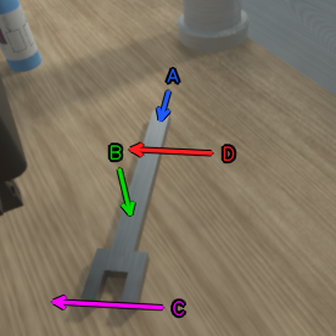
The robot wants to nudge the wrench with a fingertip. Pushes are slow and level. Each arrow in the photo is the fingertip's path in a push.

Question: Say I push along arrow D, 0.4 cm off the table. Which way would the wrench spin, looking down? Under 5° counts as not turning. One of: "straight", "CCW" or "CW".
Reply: CCW
